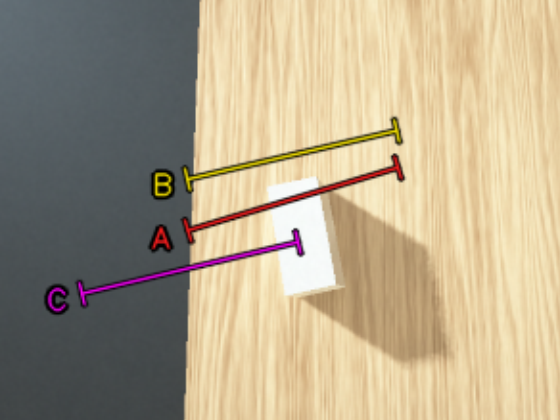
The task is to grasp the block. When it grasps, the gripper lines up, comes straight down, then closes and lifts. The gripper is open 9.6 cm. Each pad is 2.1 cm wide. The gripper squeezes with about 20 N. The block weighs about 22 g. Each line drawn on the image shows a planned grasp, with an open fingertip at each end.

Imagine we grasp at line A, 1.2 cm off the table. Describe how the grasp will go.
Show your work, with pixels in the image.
Open fingertips: [187, 230] and [397, 167]
Way in: clear.
The fingers overlap it by 1.2 cm from their tips.
Width at the pads: 2.0 cm
Once gripped, the pads press on it head-on.
Weight: about 22 g
Center of mass: [307, 238], 1.8 cm horizontally from the middle of where it's gripped
The pads can hold that.
Answer: It's held firmly, and lifts cleanly.
